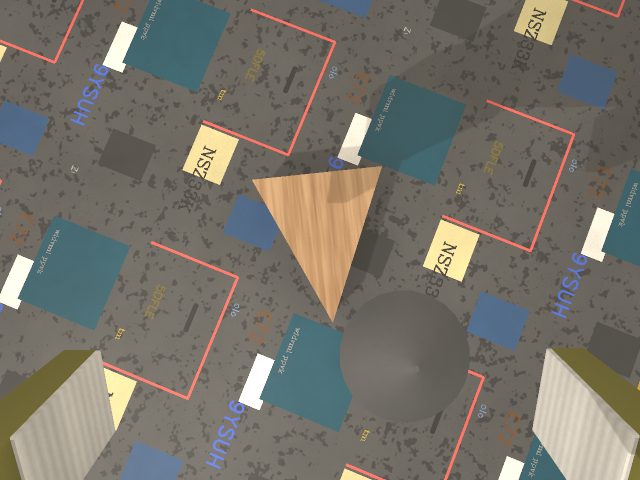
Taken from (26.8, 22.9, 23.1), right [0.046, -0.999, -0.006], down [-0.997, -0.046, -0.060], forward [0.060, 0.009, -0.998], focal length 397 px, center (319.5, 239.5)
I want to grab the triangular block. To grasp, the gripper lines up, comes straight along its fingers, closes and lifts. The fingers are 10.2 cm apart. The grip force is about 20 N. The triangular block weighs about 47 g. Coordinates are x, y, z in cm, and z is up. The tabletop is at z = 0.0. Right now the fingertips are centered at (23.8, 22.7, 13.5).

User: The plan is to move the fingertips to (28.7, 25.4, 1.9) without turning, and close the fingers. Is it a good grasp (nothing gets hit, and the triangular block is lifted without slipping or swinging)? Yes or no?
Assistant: Yes
